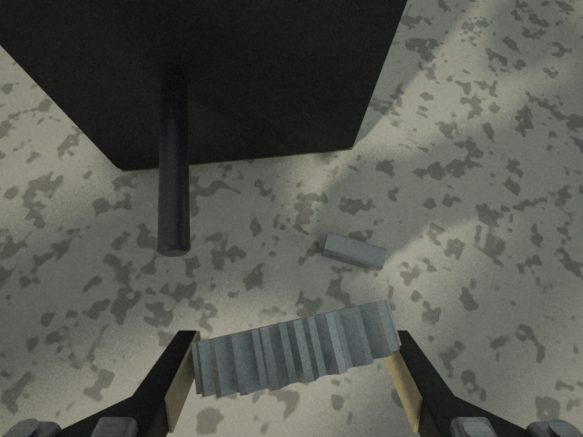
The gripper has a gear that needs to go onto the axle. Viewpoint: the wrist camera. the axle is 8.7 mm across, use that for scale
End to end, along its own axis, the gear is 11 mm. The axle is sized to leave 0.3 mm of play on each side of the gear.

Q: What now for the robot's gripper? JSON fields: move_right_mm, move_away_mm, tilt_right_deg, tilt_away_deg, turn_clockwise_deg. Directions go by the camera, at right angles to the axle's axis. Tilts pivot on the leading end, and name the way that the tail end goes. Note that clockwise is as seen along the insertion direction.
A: {"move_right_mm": -30.7, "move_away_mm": -2.4, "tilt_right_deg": -5, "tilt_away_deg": -2, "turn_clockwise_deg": 0}
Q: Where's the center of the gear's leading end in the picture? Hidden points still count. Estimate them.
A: (291, 320)
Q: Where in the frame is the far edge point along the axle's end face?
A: (176, 256)
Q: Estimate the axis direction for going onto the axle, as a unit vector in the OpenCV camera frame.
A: [-0.13, -0.93, 0.35]
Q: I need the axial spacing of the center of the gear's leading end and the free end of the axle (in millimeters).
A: 21 mm
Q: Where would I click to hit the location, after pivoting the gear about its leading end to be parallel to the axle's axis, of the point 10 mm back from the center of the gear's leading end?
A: (296, 359)
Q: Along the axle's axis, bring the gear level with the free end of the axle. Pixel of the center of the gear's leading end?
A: (282, 247)
